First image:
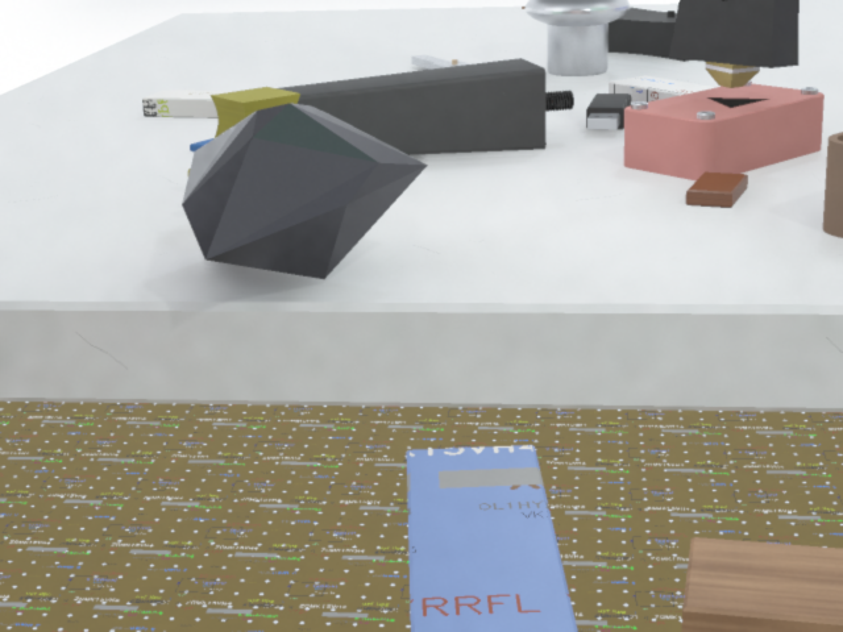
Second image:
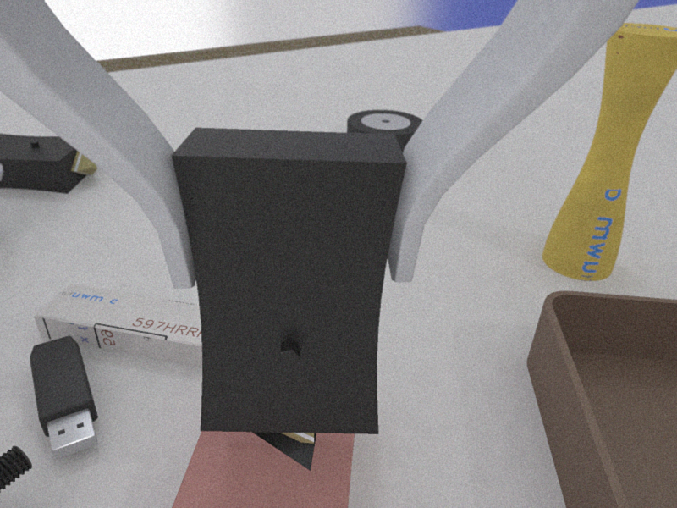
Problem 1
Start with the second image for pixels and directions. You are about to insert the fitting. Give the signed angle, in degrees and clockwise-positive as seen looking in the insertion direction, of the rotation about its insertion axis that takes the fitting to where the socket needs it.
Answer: +7°
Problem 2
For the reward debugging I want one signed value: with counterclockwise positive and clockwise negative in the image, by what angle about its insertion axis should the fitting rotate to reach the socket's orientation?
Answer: -7°
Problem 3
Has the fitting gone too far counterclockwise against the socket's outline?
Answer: Yes
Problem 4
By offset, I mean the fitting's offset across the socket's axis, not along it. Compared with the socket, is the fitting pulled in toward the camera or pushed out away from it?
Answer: Pulled in
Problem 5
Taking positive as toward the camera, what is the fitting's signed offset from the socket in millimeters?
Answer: +4.6 mm
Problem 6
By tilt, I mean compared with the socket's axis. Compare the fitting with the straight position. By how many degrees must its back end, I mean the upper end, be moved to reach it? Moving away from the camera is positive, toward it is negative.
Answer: -5°
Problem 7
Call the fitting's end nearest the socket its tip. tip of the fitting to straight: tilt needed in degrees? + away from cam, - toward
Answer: +5°
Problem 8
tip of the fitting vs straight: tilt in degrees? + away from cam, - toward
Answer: -5°
